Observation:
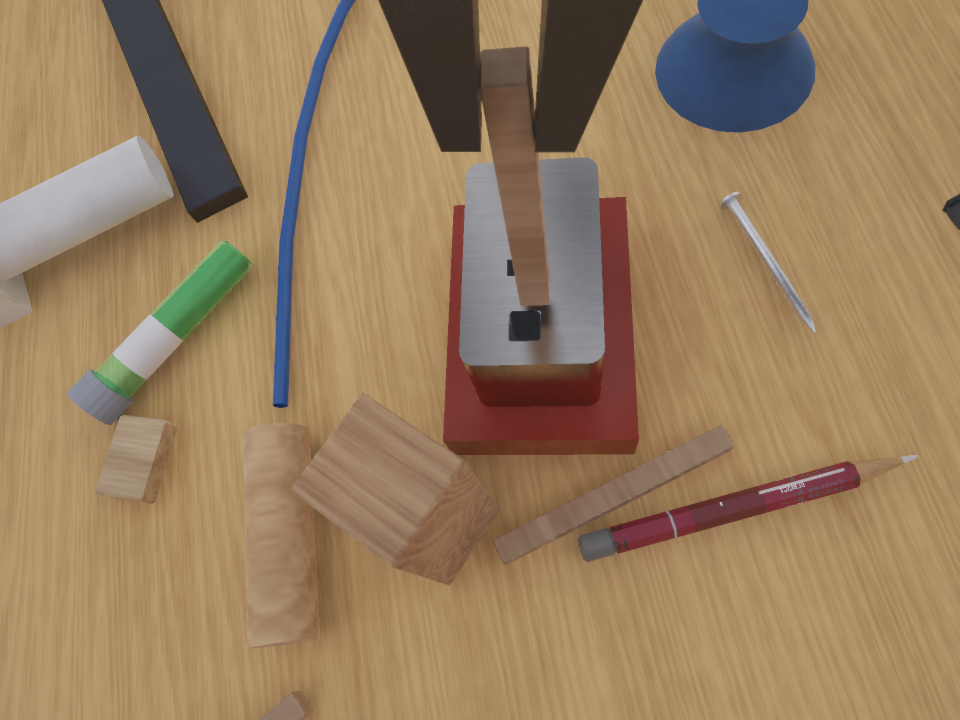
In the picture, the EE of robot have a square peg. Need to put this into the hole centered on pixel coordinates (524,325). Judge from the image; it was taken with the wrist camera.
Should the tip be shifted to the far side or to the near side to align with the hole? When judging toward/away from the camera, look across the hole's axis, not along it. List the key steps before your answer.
Tip at (535, 292), hole at (524, 325)
Gap along the axis ≈ 6.7 mm
Pushed straight in, it lands at (536, 304)
Its miss has a component of 19.6 px to the far side
Scale that way ≈ 3.64 px/mm
Offset = 19.6 / 3.64 = 5.4 mm
Answer: near side

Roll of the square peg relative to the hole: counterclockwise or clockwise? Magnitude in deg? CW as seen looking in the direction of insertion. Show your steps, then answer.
Across its tip, its midline runs from (520, 293) to (550, 292)
Matched to the hole, that would run from (520, 293) to (550, 292)
So it's rolled about 0°
Answer: 0°

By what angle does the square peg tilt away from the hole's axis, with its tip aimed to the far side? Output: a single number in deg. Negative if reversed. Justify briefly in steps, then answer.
If it were straight, the square peg would be seen about 26° from end-on
It's seen about 26° from end-on
Its top leans 26 - 26 = 0°
Answer: 0

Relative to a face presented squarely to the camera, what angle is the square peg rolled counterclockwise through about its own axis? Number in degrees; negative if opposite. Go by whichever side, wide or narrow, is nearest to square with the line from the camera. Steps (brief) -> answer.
Across its tip, its midline runs from (520, 293) to (550, 292)
Square to the camera, that would run from (520, 294) to (549, 290)
So it's rolled about 7° clockwise
Answer: -7

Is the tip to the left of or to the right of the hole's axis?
right

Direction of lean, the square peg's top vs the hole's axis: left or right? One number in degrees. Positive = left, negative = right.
0

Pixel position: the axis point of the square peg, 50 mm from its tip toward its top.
(518, 170)

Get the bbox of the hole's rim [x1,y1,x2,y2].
[508, 311, 540, 340]

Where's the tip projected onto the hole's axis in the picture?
(522, 315)
